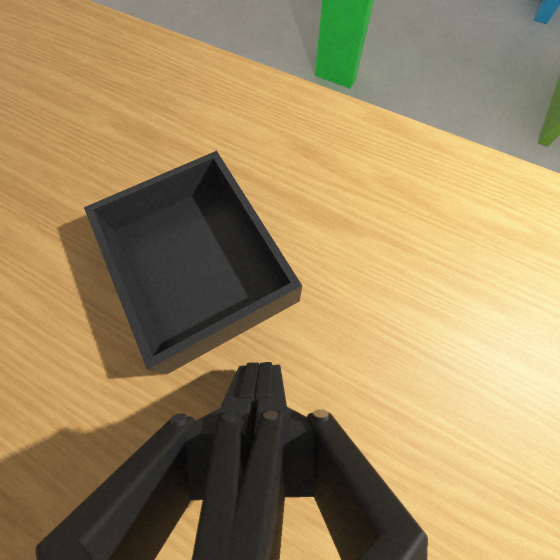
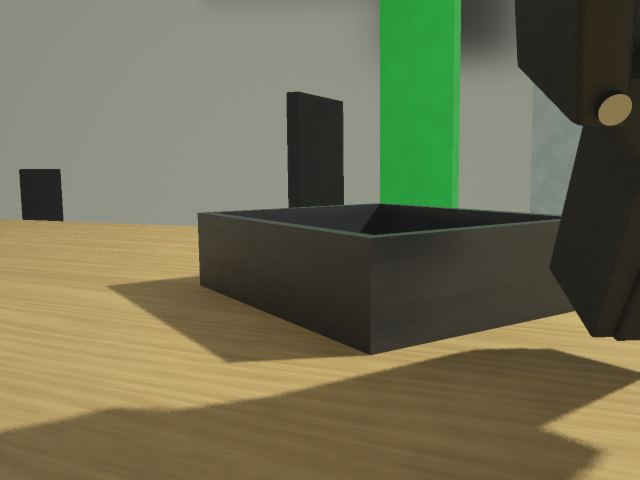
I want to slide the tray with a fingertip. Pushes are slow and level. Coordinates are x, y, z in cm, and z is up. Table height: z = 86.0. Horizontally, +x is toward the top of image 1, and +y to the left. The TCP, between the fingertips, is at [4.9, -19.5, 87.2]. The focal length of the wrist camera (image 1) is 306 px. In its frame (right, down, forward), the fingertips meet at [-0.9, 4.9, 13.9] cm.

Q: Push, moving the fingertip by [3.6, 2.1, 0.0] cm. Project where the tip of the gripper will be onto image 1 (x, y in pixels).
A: [220, 311]

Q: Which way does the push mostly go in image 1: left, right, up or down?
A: up

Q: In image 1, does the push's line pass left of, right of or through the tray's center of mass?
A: Through it

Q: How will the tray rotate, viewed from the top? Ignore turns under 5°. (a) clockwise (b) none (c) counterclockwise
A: b

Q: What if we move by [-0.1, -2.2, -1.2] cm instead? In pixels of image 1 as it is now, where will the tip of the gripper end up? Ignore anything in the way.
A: [306, 390]

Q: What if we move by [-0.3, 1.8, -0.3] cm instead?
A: [220, 395]
